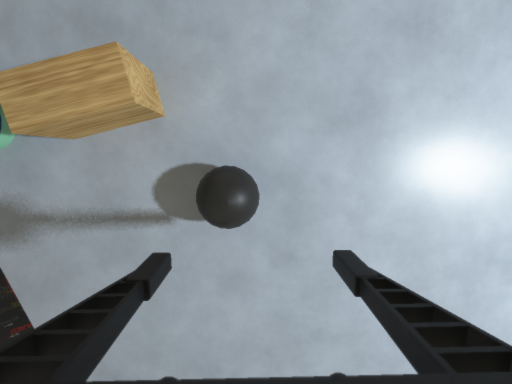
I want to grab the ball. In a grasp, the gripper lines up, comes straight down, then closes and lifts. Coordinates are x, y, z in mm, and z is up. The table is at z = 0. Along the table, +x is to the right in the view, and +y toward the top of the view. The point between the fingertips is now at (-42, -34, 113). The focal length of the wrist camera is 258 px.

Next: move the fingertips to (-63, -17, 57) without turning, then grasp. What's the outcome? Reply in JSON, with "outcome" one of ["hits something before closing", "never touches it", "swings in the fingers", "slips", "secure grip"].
{"outcome": "never touches it"}

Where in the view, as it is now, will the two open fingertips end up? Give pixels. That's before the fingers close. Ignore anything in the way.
(165, 209) and (283, 208)

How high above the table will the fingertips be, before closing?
57 mm
